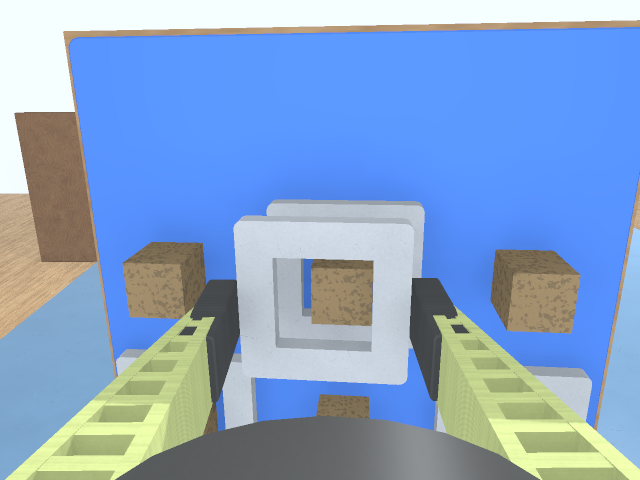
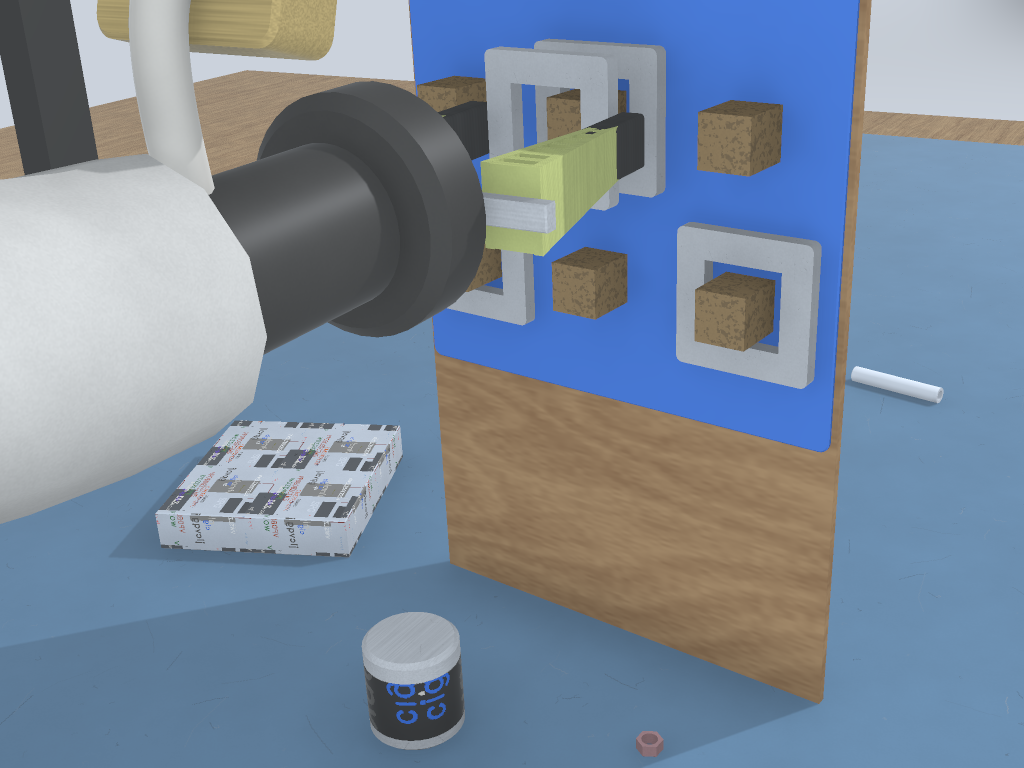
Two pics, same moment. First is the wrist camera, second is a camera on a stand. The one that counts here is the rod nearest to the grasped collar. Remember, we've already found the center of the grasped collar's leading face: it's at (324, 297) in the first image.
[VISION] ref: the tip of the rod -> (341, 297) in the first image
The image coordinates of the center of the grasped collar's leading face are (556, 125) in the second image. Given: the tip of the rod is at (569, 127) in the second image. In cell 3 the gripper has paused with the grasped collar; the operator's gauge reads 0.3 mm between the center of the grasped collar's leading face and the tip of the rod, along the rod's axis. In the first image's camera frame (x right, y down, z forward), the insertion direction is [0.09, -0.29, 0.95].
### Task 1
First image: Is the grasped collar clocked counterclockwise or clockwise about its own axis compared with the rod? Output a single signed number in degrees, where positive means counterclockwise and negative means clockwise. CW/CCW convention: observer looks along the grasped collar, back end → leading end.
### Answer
0

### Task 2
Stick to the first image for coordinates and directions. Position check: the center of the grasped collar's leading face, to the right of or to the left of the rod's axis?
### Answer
Left
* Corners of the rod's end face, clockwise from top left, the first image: (310, 267), (373, 269), (371, 326), (311, 323)
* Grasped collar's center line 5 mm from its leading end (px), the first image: (323, 303)
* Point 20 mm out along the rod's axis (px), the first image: (337, 325)
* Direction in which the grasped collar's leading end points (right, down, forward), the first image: [0.10, -0.29, 0.95]
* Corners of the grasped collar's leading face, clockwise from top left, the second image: (495, 46), (618, 54), (619, 207), (502, 189)
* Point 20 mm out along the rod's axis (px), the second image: (537, 137)
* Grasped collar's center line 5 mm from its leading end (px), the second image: (548, 128)
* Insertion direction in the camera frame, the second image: [0.61, -0.34, 0.72]
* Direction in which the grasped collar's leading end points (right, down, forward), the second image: [0.61, -0.34, 0.72]
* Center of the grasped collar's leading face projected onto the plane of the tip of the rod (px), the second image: (557, 125)
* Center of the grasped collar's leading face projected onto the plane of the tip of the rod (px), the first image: (324, 296)

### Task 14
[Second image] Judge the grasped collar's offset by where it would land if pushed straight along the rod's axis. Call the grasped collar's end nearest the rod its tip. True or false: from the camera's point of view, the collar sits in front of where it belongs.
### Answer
False

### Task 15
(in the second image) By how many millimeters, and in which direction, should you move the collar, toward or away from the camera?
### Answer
5 mm toward the camera
